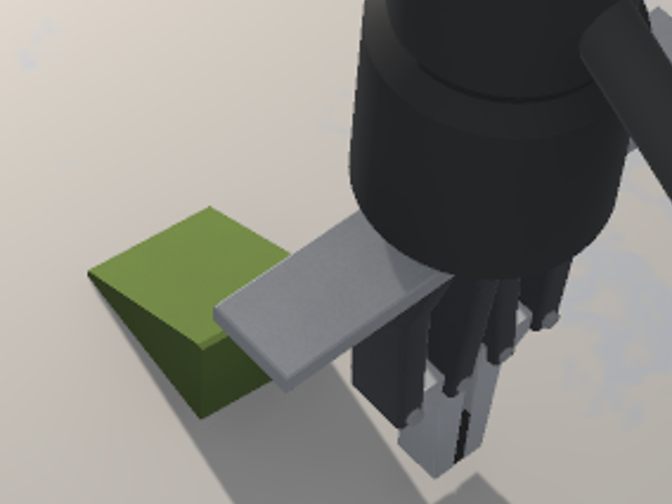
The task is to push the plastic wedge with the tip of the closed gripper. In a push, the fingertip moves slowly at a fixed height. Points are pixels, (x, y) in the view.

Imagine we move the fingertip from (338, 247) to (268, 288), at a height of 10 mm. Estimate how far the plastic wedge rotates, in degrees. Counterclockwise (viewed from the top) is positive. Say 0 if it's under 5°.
0
